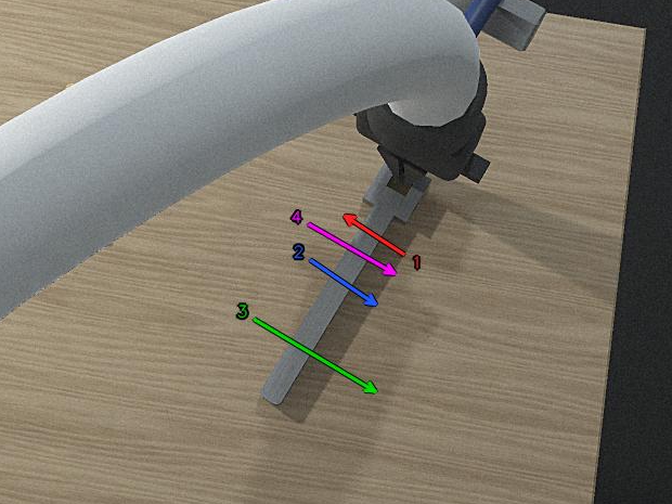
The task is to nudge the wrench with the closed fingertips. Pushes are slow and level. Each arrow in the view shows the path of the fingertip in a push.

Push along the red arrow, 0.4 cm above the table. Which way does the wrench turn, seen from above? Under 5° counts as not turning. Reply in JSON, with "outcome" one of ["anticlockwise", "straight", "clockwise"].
{"outcome": "anticlockwise"}
